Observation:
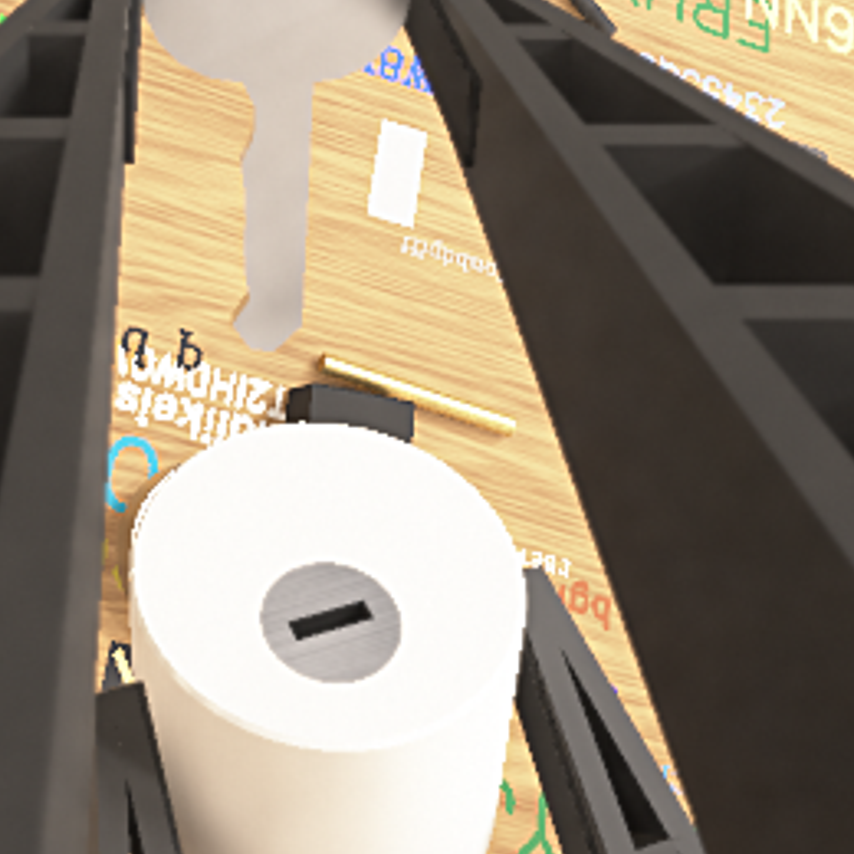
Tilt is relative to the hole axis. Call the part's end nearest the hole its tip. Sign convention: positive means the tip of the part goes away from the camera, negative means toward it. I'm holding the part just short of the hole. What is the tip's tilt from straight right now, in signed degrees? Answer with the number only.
-8.1
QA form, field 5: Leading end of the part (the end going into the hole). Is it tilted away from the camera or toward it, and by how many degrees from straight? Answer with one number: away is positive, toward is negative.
-8.1°
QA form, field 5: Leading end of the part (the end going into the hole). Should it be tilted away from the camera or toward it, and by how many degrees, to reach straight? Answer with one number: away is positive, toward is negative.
8.1°
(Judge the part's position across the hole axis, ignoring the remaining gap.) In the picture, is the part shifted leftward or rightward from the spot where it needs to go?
It's shifted leftward.
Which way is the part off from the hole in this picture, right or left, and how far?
Left, 7.8 mm
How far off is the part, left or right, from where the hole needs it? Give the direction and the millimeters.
7.8 mm left
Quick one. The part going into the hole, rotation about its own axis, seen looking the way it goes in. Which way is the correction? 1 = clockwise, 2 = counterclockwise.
2
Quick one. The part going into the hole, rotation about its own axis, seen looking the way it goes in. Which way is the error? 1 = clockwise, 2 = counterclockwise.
1
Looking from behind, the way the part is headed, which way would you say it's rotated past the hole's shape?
Clockwise.
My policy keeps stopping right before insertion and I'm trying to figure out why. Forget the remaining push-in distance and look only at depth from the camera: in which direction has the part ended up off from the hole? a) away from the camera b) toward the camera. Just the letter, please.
a
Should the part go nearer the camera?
Yes
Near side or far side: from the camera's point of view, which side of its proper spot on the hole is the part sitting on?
Far side
